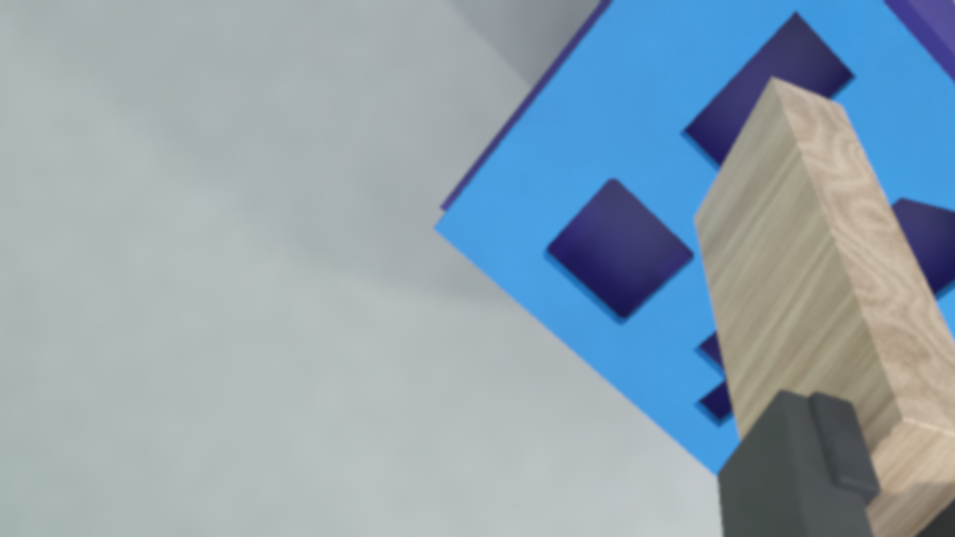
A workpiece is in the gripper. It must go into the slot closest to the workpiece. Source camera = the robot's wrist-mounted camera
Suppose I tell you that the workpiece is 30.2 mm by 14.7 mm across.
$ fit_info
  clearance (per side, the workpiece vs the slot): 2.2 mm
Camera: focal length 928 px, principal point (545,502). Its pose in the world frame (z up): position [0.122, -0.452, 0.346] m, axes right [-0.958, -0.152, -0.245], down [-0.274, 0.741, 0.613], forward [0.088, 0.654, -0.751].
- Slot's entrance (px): (764,106)
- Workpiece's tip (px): (764,163)
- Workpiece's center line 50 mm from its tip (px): (815,322)
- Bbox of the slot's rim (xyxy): [679, 10, 857, 191]
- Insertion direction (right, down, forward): [0.24, -0.61, 0.75]
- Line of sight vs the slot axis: 16 deg
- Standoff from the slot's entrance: 36 mm
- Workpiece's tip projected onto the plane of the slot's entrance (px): (774,108)
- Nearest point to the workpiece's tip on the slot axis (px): (752,161)

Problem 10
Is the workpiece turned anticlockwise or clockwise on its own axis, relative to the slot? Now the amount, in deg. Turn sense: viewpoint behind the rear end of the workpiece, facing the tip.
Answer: Anticlockwise, 17 deg

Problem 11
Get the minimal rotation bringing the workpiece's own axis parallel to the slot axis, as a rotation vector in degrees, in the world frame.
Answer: [7, 16, 0]

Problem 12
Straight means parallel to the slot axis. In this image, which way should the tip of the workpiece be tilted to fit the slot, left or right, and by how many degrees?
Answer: Right, 15 degrees

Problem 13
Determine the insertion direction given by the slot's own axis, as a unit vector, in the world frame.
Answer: [0.00, 0.00, -1.00]

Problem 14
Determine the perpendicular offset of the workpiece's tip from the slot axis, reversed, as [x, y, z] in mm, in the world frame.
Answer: [2.3, 0.1, 0.0]

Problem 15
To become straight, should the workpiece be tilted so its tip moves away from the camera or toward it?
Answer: It should be tilted so its tip moves away from the camera.

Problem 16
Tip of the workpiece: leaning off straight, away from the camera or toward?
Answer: Toward

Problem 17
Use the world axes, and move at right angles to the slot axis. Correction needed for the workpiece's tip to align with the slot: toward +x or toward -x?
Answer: +x
